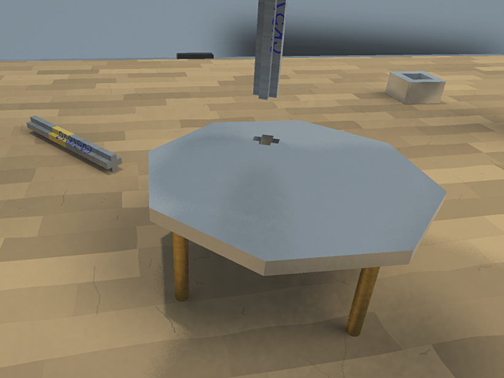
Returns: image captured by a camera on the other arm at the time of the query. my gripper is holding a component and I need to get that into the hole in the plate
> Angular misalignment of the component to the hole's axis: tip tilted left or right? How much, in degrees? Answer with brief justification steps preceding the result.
Tip at [265, 94]
30 mm back along its center line: [271, 16]
If it were straight, that would be at [272, 15]
The difference has a component of 0.6 px left
At about 2.71 px/mm, that's 0.6 / 2.71 = 0.2 mm
Its top leans asin(0.2 / 30) = 0° that way
Answer: 0°

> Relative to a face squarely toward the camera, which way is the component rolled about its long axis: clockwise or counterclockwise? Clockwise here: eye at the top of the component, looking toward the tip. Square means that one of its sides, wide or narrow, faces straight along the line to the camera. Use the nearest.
clockwise

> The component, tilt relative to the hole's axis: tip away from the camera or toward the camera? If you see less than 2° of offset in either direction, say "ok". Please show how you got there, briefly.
If it were straight, the component would be seen about 73° from end-on
It's seen about 66° from end-on
Its top leans 73 - 66 = 7° toward the camera, so its tip points away from the camera
Answer: away

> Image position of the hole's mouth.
[266, 139]

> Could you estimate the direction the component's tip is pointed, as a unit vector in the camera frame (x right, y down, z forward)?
[-0.01, 0.78, 0.63]

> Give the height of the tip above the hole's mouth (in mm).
19.3 mm

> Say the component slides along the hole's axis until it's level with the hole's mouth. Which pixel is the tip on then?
[261, 138]
